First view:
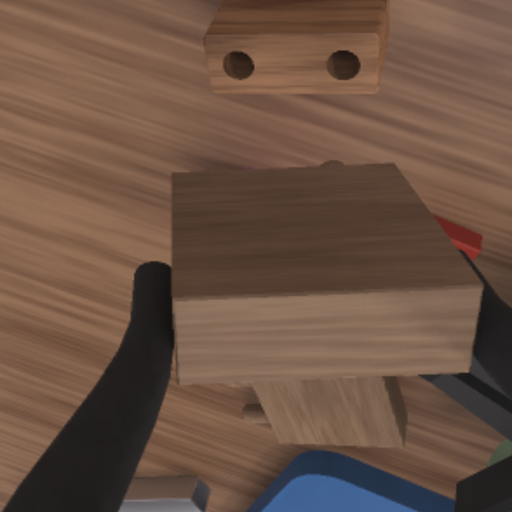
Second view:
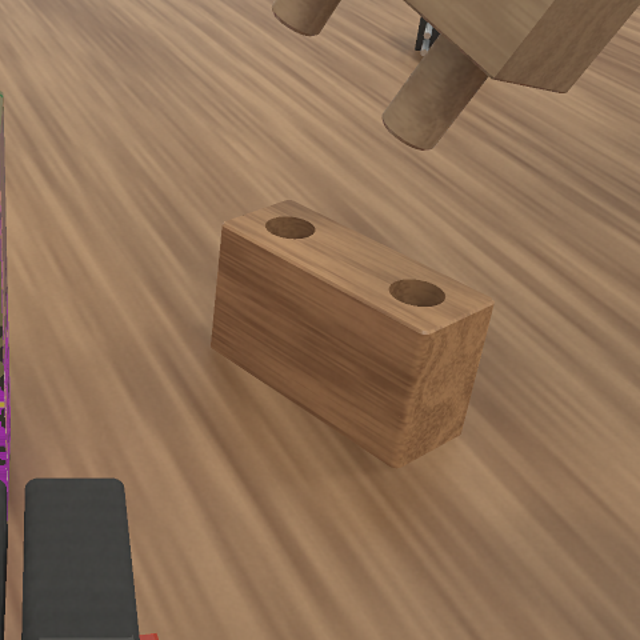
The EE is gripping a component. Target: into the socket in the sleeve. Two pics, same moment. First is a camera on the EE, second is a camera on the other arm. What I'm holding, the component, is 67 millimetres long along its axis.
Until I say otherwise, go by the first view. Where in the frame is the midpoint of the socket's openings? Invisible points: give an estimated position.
(289, 65)

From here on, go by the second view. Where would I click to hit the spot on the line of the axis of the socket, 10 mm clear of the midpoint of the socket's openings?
(359, 200)

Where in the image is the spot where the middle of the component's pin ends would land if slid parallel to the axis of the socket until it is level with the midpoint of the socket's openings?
(315, 280)

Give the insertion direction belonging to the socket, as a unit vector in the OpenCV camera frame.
[0.00, 0.84, 0.54]

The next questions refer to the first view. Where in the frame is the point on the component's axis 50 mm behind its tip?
(308, 284)

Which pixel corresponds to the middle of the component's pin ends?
(273, 178)

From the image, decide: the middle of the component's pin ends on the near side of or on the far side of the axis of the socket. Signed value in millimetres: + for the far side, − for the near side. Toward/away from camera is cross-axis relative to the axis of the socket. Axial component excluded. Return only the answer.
8.4

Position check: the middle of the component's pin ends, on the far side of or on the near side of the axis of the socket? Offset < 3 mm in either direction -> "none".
Far side

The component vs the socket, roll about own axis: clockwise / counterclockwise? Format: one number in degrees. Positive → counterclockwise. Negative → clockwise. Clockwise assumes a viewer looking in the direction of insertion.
-5

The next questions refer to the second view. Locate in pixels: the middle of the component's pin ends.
(346, 76)

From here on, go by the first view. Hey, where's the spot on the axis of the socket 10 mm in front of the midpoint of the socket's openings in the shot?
(281, 87)

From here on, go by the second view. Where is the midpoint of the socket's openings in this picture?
(350, 258)

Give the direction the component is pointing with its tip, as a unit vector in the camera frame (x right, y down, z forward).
[-0.41, 0.70, 0.58]

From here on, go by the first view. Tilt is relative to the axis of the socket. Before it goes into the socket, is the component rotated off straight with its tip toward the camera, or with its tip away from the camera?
It's rotated with its tip away from the camera.

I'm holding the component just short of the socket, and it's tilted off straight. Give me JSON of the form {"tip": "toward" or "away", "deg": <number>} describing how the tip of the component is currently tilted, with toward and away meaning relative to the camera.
{"tip": "away", "deg": 22}

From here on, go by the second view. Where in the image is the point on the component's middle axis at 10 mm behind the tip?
(390, 12)

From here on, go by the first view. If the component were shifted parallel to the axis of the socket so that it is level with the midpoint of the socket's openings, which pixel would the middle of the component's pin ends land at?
(299, 99)

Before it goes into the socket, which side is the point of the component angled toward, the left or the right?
It's angled toward the left.

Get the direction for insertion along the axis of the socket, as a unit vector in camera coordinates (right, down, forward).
[0.28, -0.71, 0.65]

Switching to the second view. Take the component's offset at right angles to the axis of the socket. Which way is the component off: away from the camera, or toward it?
toward

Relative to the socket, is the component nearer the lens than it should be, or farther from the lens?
Nearer
